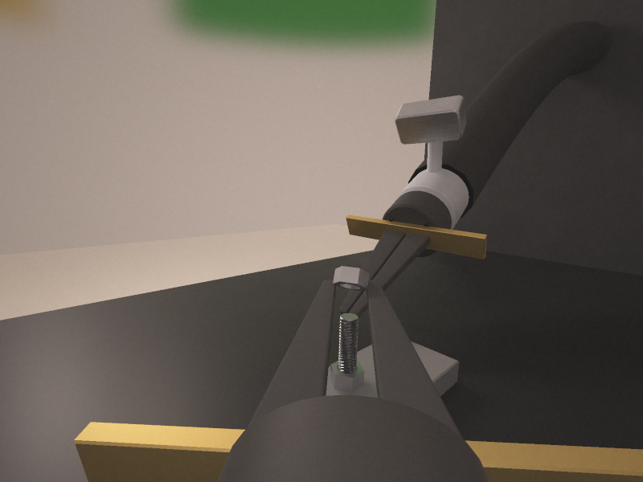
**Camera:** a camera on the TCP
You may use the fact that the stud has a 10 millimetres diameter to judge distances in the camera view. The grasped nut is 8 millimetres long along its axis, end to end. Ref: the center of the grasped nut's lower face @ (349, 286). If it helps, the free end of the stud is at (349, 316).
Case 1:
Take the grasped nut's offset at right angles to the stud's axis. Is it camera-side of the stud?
No.
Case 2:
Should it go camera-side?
Yes.
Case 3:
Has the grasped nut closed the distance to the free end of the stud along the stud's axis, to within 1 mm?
No
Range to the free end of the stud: 17.1 cm
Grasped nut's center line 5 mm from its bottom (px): (351, 277)
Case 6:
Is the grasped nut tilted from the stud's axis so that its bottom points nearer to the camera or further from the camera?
Nearer
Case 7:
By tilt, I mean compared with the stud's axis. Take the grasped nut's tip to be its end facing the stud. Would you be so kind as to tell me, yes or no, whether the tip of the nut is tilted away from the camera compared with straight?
No
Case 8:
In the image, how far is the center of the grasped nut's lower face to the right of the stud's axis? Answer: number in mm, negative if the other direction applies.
0
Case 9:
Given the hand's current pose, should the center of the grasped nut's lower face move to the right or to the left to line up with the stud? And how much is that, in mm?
0 mm
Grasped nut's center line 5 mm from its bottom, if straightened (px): (350, 277)
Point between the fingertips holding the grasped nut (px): (350, 283)
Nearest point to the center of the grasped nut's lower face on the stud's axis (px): (350, 289)
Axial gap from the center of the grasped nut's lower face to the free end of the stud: 14 mm
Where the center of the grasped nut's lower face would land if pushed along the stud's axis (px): (348, 312)
